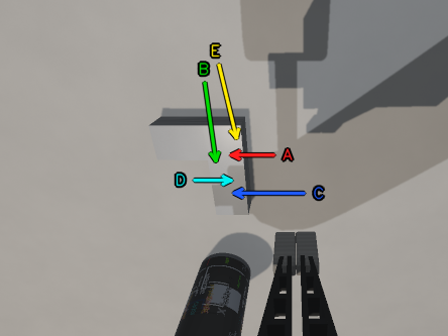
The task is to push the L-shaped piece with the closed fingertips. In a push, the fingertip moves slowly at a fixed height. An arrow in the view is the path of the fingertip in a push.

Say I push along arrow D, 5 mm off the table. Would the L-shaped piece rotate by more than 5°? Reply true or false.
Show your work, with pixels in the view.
The push goes from [194, 180] to [231, 180].
In the view, it goes mostly right.
The center of mass is at [215, 158].
The push's line passes below the center of mass.
Pushing right, below the center of mass, turns it counterclockwise.
Answer: true
